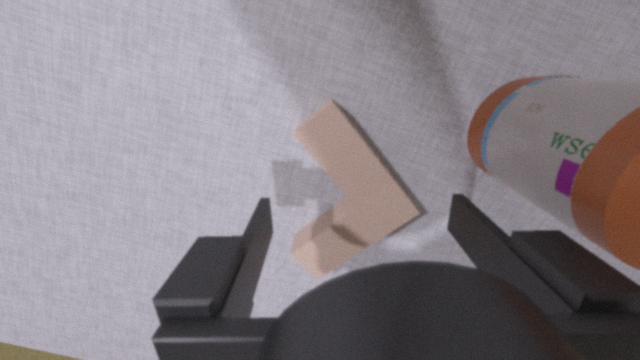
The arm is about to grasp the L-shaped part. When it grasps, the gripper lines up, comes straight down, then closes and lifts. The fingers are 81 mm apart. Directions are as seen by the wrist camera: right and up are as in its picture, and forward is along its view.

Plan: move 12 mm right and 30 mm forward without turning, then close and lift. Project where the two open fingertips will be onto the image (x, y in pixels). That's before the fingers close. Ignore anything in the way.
(301, 208) and (445, 205)

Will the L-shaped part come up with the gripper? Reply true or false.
true

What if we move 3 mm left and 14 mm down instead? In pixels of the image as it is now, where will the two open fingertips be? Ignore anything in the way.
(265, 244) and (441, 241)
